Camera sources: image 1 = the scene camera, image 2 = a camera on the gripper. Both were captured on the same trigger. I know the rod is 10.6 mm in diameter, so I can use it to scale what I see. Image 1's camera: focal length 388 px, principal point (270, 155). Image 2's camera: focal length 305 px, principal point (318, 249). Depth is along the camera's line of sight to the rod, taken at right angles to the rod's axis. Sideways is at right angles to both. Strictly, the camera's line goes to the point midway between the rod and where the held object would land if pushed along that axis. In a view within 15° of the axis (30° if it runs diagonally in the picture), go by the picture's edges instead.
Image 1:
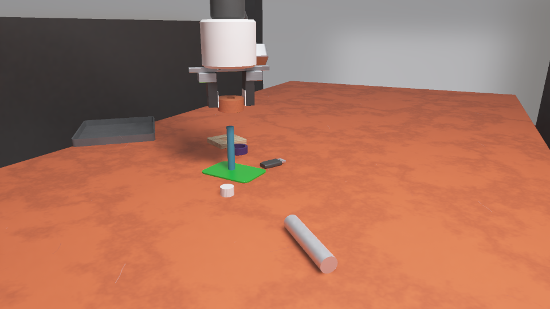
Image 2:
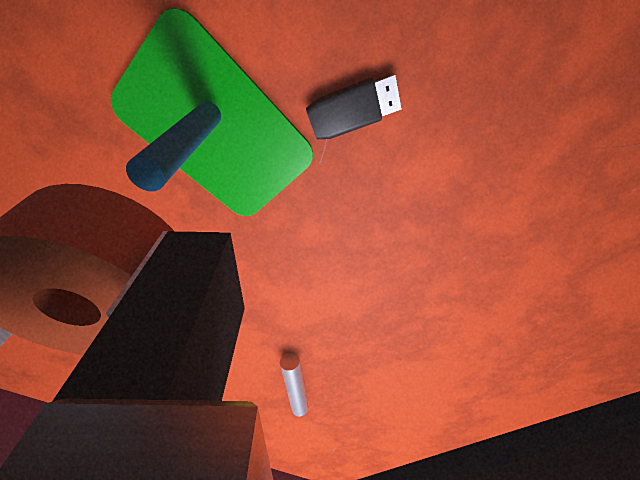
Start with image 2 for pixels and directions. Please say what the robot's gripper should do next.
Swing the held ring's back end 3° left, pivoting on its leading end. Move the held ring 0.0062 m left and 0.0045 m to the near side. Then guide it straight on.

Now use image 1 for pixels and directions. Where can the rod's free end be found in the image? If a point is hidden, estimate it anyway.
(230, 126)

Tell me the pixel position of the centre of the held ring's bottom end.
(230, 109)

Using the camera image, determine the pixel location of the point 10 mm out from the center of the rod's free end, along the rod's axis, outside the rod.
(229, 119)

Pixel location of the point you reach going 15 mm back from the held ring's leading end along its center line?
(230, 99)

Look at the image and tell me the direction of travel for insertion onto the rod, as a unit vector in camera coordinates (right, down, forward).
[0.00, 0.95, 0.31]

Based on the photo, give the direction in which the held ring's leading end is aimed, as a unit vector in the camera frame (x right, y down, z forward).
[-0.03, 0.93, 0.35]

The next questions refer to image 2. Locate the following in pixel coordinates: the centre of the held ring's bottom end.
(110, 251)

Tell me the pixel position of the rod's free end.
(145, 174)

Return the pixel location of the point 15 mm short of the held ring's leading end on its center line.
(73, 301)

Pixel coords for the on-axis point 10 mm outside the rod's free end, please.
(128, 191)

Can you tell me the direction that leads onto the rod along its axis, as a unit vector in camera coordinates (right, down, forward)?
[0.00, -0.62, 0.78]

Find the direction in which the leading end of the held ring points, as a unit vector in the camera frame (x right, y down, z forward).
[-0.02, -0.66, 0.75]

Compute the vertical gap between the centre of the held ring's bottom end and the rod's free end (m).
0.0256 m

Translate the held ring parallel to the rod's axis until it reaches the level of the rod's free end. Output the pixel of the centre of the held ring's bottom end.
(155, 198)

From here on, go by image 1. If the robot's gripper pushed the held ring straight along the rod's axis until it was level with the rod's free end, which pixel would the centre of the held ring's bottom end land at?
(231, 127)

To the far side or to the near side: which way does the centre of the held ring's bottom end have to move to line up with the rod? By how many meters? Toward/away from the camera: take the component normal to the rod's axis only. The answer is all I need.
far side, 0.0074 m

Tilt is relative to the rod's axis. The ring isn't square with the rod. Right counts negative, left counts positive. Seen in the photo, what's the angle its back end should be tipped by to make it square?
2°

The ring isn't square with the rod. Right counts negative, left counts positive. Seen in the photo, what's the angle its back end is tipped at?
-2°
